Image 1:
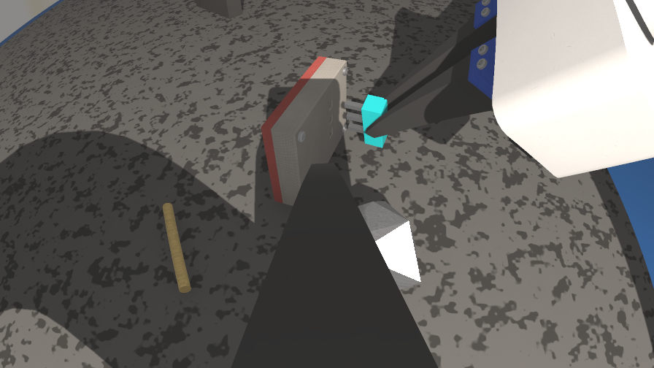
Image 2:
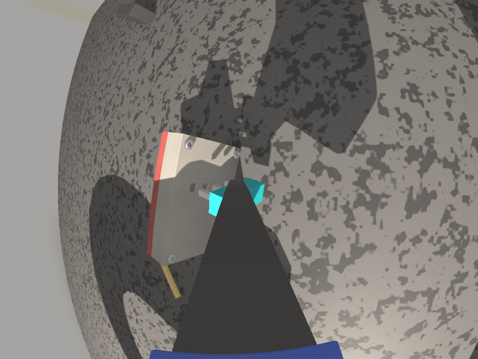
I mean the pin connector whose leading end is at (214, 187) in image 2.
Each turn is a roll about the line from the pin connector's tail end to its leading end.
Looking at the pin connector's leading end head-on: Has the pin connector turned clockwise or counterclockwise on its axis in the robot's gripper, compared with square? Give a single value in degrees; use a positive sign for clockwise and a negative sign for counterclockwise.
-7
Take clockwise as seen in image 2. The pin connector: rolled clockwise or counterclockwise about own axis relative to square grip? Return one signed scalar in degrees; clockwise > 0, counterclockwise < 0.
7
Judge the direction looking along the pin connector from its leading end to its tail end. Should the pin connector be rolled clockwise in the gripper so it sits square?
yes
